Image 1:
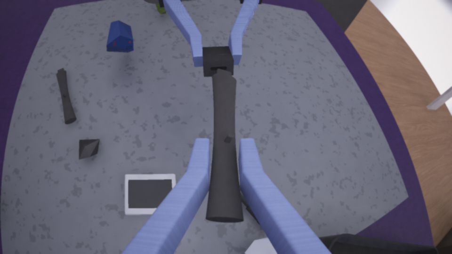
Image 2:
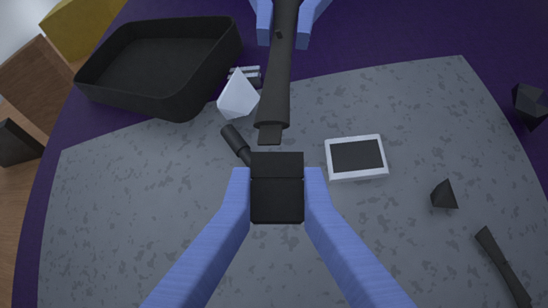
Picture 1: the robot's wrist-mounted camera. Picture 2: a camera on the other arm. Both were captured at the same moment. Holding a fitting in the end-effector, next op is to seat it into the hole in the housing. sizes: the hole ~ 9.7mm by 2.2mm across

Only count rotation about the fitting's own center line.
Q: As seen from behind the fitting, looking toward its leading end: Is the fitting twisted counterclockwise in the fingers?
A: No
